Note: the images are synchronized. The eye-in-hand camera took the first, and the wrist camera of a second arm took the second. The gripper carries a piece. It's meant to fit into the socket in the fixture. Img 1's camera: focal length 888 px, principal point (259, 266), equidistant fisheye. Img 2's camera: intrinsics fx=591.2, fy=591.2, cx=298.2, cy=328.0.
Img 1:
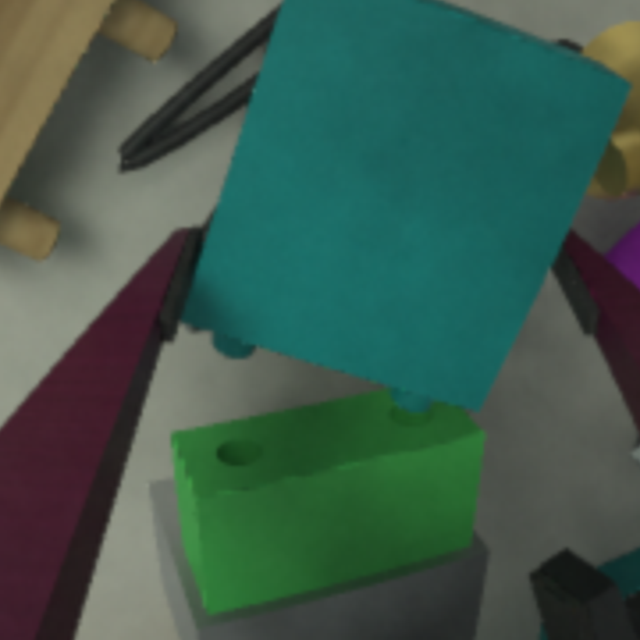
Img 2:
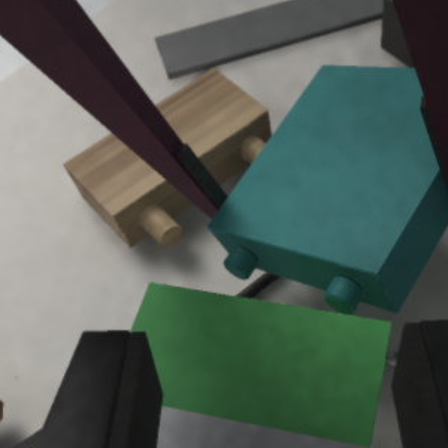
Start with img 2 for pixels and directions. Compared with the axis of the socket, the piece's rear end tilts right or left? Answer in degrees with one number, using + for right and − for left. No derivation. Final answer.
+16
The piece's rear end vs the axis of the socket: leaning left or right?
Right
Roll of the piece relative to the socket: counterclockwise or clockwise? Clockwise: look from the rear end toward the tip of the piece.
Clockwise
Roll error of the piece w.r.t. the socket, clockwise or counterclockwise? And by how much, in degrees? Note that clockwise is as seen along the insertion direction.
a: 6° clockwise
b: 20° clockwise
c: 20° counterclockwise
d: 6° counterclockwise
b
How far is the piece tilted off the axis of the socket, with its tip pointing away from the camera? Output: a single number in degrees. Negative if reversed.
+11
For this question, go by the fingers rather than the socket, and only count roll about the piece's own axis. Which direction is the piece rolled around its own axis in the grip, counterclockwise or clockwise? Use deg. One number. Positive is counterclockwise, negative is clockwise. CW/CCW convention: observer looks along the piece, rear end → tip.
+1
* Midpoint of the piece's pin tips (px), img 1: (321, 375)
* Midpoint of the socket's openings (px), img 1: (327, 433)
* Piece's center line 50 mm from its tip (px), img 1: (425, 116)
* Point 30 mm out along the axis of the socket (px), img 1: (327, 285)
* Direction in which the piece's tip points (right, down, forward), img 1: [-0.30, 0.86, 0.41]
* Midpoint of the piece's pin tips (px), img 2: (282, 287)
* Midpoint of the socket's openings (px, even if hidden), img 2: (271, 322)
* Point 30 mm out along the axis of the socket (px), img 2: (300, 220)
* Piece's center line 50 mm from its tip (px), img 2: (379, 138)
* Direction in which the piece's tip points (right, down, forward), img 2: [-0.51, 0.82, -0.26]
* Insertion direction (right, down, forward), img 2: [-0.22, 0.87, -0.44]
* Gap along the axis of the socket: 0.0111 m
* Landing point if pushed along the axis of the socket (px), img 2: (271, 327)
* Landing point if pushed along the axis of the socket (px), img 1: (321, 426)
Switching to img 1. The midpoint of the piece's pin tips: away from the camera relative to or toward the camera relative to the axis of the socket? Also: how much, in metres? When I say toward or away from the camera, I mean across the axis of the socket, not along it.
Away, 0.0021 m
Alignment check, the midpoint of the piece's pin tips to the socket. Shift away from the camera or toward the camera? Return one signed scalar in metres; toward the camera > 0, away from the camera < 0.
+0.0021
